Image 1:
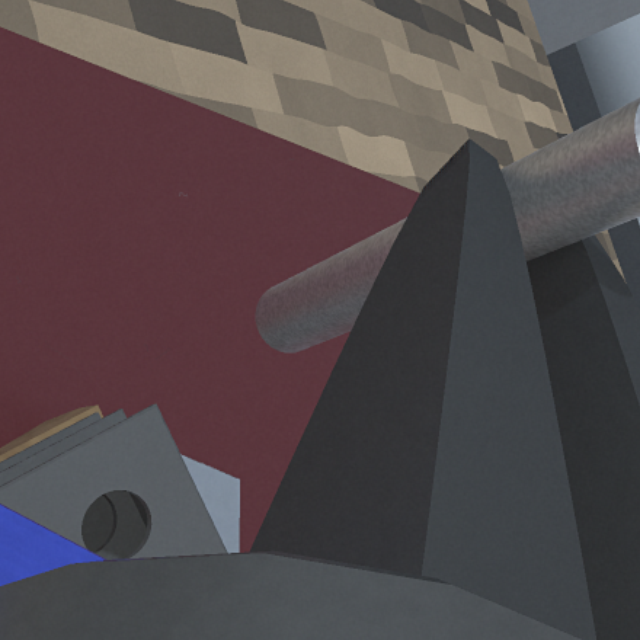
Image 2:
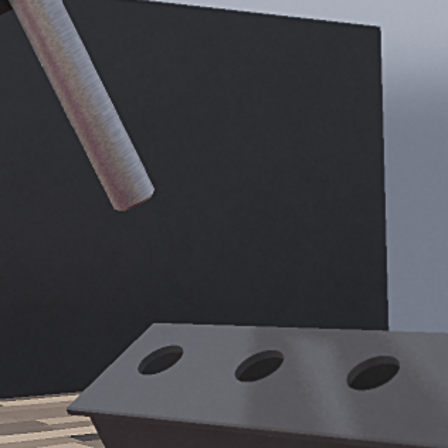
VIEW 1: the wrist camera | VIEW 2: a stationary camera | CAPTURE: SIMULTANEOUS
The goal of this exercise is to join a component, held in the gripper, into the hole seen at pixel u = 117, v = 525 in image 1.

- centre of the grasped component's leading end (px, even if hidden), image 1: [285, 319]
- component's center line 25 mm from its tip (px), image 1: [370, 281]
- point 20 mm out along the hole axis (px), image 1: [166, 530]
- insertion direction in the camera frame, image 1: [-0.61, 0.19, 0.77]
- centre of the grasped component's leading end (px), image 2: [135, 201]
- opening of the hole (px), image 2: [160, 359]
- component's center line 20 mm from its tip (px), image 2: [97, 124]
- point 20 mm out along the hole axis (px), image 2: [123, 280]
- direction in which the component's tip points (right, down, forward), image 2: [0.40, 0.88, 0.26]
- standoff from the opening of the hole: 23.6 mm
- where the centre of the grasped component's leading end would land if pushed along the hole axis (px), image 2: [174, 286]
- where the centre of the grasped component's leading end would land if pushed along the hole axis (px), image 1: [220, 335]
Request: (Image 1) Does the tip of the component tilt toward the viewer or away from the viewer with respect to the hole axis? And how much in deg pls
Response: 0.5 deg away
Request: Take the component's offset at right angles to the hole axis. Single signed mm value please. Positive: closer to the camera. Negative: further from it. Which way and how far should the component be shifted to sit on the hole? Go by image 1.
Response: 17.9
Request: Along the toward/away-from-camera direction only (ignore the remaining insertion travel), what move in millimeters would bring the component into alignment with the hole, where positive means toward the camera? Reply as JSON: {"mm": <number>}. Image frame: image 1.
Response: {"mm": 17.9}
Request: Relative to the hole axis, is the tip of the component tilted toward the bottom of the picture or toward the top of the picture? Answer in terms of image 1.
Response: down
